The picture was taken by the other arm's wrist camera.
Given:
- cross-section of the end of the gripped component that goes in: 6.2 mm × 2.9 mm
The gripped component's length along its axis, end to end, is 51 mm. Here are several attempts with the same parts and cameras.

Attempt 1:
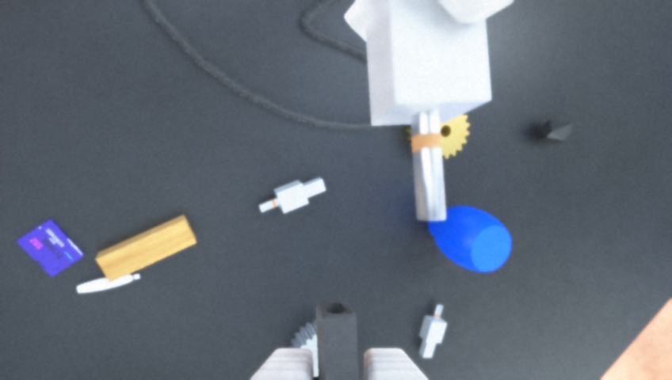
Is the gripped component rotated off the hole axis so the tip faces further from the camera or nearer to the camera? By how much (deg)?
nearer, 4 degrees

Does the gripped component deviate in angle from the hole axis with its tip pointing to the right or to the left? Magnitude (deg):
right, 2 degrees

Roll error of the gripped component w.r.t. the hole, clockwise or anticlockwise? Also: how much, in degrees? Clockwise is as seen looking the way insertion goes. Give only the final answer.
clockwise, 6 degrees

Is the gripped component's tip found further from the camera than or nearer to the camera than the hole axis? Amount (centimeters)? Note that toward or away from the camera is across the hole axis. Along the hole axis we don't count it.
nearer, 2.39 cm

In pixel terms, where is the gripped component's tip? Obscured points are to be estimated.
(431, 219)

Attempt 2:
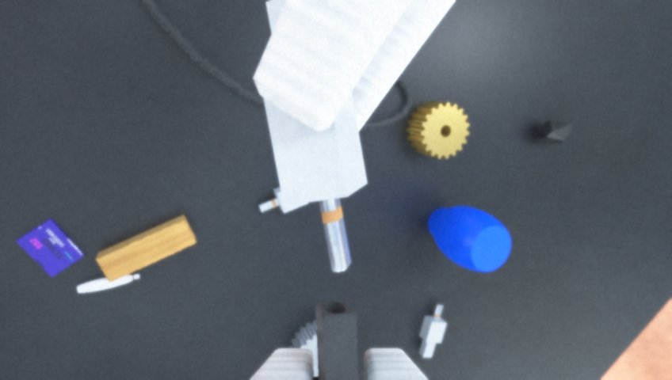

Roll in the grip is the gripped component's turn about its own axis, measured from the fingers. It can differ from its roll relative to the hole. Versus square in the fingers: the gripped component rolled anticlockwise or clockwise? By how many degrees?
clockwise, 10 degrees

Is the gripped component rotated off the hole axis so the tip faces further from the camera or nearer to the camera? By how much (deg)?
further, 3 degrees

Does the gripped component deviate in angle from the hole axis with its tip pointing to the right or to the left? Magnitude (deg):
right, 8 degrees

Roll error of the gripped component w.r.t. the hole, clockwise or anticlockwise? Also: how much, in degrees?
clockwise, 28 degrees

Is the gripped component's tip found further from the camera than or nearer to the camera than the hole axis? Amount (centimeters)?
further, 0.03 cm

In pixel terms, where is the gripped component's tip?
(341, 266)

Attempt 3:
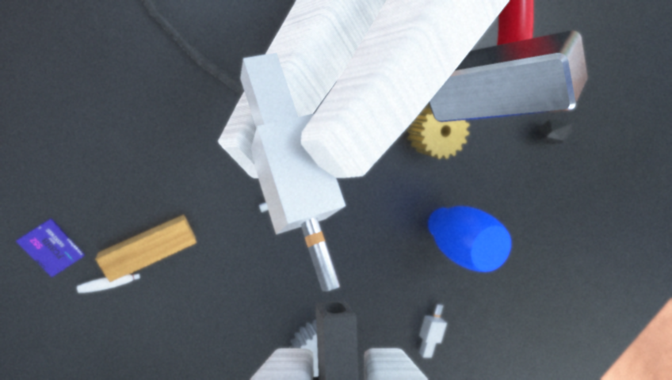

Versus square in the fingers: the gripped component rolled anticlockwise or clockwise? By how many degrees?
clockwise, 29 degrees

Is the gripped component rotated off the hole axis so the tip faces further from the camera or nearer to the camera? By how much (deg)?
nearer, 11 degrees

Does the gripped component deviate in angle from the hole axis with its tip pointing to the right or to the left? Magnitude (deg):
right, 16 degrees

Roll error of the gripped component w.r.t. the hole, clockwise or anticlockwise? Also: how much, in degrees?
anticlockwise, 7 degrees

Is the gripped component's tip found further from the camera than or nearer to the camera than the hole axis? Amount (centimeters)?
further, 0.42 cm

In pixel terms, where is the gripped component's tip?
(330, 289)

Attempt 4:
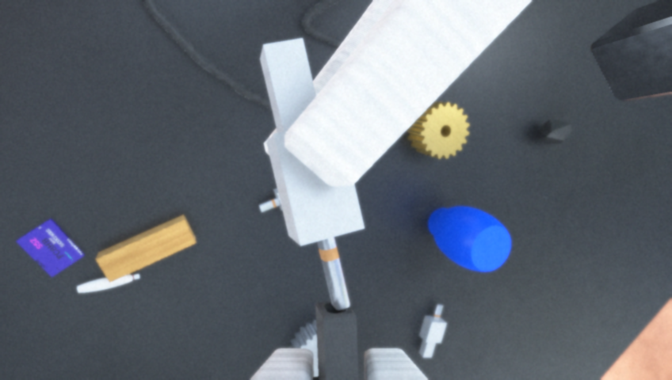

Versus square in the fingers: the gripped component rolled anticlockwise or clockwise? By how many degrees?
clockwise, 3 degrees

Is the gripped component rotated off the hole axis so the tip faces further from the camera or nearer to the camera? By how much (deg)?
further, 1 degree

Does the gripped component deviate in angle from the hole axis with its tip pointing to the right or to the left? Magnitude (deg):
right, 11 degrees

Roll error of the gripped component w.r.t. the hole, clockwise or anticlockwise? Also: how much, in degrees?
anticlockwise, 2 degrees

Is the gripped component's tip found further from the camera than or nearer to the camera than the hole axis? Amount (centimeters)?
further, 0.02 cm

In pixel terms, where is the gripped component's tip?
(340, 304)

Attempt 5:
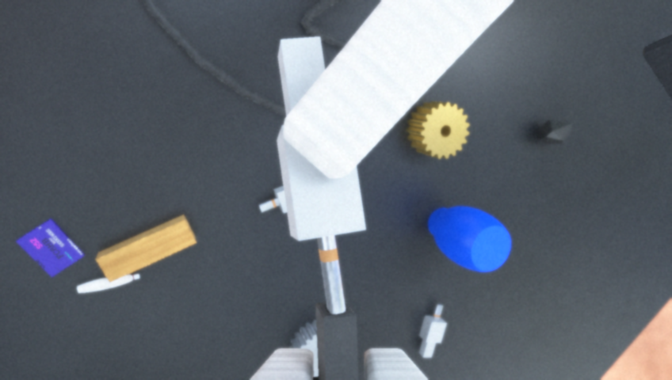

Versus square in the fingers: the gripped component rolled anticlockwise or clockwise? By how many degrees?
anticlockwise, 2 degrees

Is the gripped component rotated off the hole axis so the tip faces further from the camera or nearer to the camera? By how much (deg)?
nearer, 4 degrees

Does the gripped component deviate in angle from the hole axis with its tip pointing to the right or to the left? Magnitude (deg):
right, 6 degrees

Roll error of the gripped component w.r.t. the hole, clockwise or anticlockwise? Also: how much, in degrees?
clockwise, 1 degree

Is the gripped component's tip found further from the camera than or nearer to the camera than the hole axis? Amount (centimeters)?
nearer, 0.28 cm

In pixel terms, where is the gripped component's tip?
(336, 309)

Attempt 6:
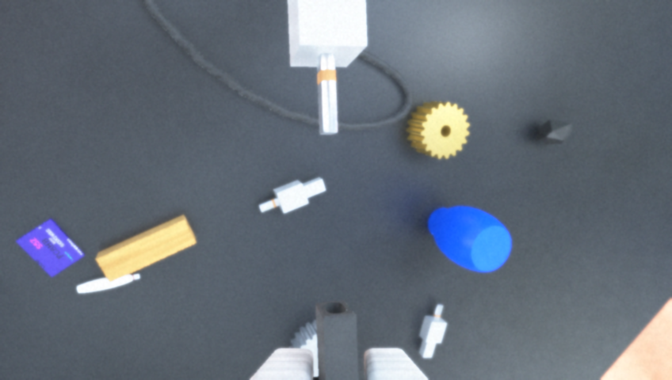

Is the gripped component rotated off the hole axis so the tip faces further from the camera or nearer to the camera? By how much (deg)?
0 degrees

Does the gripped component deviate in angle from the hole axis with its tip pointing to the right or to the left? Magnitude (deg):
0 degrees

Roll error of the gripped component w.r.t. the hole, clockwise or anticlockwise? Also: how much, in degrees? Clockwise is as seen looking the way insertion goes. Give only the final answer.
0 degrees

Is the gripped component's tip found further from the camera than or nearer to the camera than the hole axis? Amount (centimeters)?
0.00 cm

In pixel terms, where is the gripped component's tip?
(328, 133)

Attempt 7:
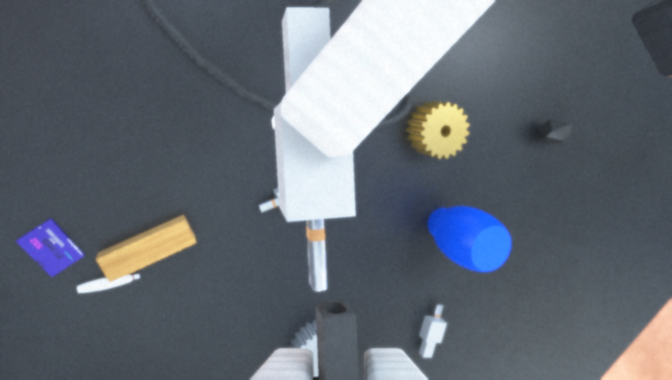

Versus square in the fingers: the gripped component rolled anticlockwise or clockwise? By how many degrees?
0 degrees

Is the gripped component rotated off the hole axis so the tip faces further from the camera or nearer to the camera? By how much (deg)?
further, 4 degrees

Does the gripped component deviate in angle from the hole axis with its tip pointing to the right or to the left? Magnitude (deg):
right, 1 degree

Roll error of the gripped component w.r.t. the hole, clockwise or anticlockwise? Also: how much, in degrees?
0 degrees

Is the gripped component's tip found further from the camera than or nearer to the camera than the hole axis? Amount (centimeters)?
nearer, 0.06 cm

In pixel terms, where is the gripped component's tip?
(318, 286)

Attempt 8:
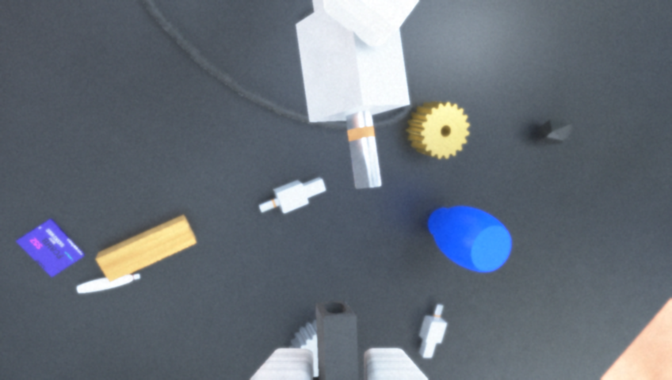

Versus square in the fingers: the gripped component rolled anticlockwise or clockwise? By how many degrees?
anticlockwise, 27 degrees

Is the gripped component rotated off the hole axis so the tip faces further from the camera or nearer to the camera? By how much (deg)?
nearer, 1 degree

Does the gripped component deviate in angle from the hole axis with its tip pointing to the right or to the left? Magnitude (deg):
right, 6 degrees

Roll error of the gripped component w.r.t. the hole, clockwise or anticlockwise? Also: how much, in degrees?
anticlockwise, 27 degrees

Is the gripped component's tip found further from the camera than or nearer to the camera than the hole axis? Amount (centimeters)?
further, 0.15 cm

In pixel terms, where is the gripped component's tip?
(368, 187)
